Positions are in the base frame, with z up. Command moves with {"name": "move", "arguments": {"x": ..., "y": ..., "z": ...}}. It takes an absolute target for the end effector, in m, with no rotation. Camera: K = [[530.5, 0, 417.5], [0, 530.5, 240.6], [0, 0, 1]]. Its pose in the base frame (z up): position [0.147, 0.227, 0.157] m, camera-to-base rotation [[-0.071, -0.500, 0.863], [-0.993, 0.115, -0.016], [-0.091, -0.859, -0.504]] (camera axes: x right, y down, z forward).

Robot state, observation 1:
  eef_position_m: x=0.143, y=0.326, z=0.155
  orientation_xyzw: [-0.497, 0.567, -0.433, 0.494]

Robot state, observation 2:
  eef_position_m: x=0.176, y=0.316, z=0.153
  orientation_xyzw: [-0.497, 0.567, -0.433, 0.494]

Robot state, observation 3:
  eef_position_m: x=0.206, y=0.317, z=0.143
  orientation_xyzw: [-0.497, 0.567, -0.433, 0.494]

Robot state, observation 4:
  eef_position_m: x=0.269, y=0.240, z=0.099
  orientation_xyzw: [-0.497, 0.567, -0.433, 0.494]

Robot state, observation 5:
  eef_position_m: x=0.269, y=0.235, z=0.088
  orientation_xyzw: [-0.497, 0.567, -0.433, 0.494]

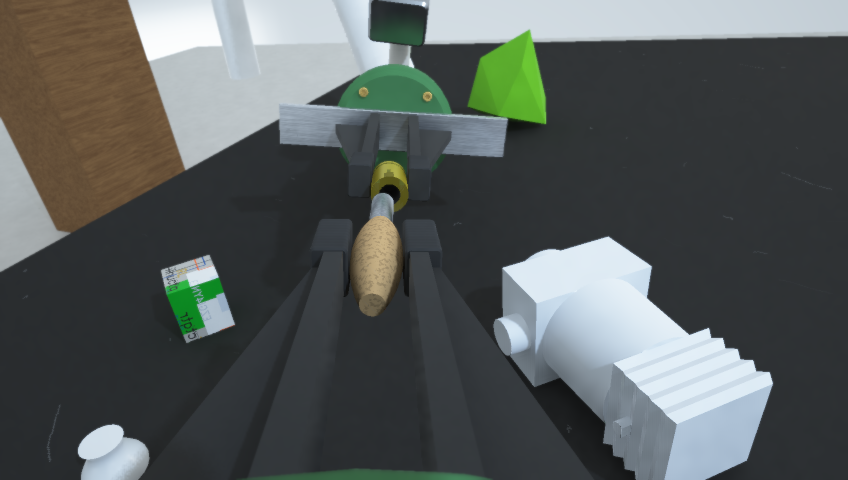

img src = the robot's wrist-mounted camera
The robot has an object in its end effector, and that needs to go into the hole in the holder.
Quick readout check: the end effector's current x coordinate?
0.269
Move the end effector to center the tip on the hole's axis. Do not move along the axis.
{"name": "move", "arguments": {"x": 0.269, "y": 0.233, "z": 0.085}}
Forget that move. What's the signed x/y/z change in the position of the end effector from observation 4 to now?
x=0.000, y=-0.005, z=-0.011
